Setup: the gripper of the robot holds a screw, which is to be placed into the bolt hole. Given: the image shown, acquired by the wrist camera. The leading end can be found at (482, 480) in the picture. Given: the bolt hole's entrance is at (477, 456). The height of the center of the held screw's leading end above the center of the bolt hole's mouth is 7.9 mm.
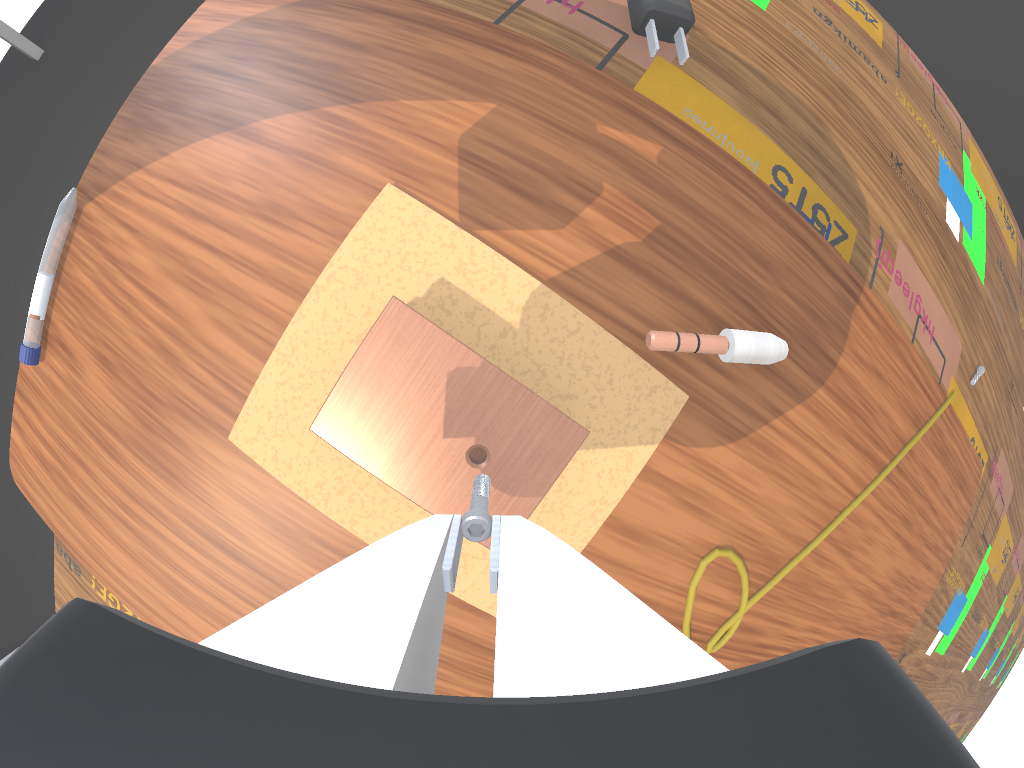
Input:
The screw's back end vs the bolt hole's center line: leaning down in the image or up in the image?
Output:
Down
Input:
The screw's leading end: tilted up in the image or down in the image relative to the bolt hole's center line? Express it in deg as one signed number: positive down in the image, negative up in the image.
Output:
-10
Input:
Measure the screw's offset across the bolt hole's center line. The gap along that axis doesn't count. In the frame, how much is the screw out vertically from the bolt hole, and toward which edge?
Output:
4 mm, toward the bottom edge
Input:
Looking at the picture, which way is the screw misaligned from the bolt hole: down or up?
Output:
Down
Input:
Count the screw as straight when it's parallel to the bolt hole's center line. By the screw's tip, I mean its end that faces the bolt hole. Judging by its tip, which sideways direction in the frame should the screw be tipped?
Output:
Left
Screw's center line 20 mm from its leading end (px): (476, 523)
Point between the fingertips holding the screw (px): (477, 525)
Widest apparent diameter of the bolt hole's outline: 18 px
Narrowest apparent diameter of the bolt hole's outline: 17 px
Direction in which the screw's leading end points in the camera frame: [0.00, -0.23, 0.97]
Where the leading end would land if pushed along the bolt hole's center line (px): (481, 471)
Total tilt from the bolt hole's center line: 11°
